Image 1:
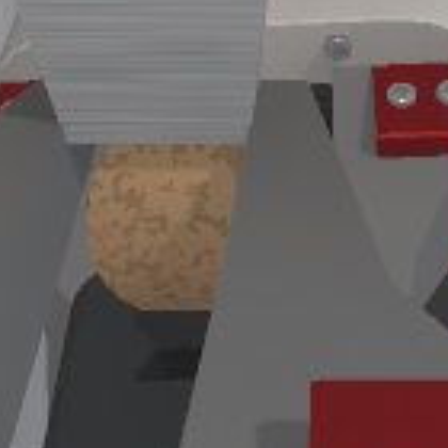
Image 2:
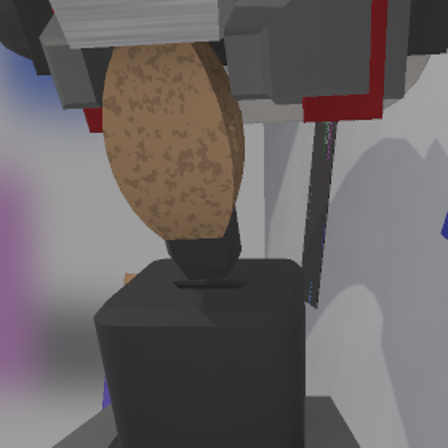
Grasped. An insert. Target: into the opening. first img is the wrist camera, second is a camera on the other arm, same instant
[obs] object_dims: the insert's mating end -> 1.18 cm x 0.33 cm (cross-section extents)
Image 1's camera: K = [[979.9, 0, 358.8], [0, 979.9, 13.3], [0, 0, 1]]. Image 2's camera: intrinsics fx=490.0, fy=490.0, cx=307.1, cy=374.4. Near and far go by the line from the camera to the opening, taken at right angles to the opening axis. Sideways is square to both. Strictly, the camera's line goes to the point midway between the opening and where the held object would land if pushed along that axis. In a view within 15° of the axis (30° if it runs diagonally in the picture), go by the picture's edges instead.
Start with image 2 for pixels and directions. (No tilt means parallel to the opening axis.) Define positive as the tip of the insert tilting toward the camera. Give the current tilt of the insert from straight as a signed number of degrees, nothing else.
-12.4
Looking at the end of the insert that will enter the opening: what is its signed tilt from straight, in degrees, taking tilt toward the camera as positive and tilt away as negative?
-12.4°
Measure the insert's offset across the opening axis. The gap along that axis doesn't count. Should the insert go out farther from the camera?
Yes
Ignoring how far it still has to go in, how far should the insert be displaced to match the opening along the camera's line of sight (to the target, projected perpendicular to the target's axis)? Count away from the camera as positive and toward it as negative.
+1.6 mm
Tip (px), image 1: x=192, y=337
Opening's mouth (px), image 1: x=192, y=360
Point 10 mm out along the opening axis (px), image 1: x=179, y=312
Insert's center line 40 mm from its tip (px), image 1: x=162, y=28
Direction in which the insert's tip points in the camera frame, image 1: [-0.02, 0.88, 0.48]
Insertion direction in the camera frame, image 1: [0.02, 0.74, 0.67]
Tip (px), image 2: x=207, y=276
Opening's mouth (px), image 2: x=210, y=284
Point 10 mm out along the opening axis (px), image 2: x=204, y=222
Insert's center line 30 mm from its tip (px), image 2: x=163, y=55
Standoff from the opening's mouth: 2.0 mm
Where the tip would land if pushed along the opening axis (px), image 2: x=208, y=287
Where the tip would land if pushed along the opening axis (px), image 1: x=194, y=346
